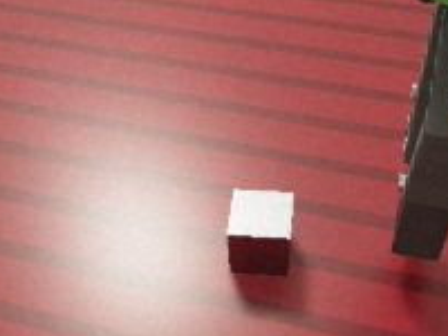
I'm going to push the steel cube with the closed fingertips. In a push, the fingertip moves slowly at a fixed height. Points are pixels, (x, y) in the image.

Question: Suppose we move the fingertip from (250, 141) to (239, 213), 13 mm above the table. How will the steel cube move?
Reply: It slides, and turns counterclockwise by about 30° (seen from above).
